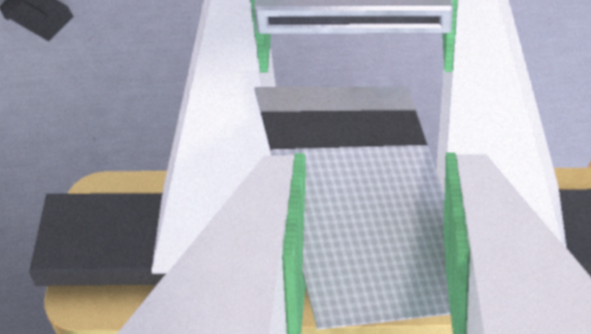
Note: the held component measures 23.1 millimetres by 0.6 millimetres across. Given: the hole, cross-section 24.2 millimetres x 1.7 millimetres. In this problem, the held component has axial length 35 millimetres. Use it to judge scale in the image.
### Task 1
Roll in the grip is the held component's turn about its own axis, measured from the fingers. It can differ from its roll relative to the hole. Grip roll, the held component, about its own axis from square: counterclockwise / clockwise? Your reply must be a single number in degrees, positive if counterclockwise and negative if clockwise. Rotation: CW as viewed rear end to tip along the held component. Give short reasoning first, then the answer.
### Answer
Across its tip, its midline runs from [257, 87] to [404, 87]
Square in the fingers, that would run from [254, 105] to [410, 70]
So it's rolled about 22° clockwise
Answer: -22

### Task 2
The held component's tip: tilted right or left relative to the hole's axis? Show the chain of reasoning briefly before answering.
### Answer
Tip at [333, 87]
30 mm back along its center line: [392, 280]
If it were straight, that would be at [329, 267]
The difference has a component of 63.9 px right
At about 8.11 px/mm, that's 63.9 / 8.11 = 7.9 mm
Its rear end leans asin(7.9 / 30) = 15° that way, so its tip points left
Answer: left

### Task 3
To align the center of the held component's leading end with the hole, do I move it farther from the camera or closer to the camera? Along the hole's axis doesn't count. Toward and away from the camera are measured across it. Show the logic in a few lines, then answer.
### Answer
Tip at [333, 87], hole at [354, 21]
Gap along the axis ≈ 9.1 mm
Pushed straight in, it lands at [334, 41]
Its miss has a component of 20.6 px farther from the camera
Scale that way ≈ 5.12 px/mm
Offset = 20.6 / 5.12 = 4.0 mm
Answer: closer

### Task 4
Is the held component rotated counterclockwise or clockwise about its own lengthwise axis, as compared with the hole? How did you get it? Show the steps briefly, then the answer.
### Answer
Across its tip, its midline runs from [257, 87] to [404, 87]
Matched to the hole, that would run from [254, 104] to [410, 71]
So it's rolled about 21° clockwise
Answer: clockwise

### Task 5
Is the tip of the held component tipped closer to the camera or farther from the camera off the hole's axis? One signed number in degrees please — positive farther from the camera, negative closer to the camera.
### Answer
-10

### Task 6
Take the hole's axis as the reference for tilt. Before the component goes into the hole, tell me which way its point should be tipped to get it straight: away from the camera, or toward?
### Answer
Away
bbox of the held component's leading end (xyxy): [256, 86, 405, 89]
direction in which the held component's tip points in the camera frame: [-0.28, -0.84, 0.46]
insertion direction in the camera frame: [-0.03, -0.77, 0.63]
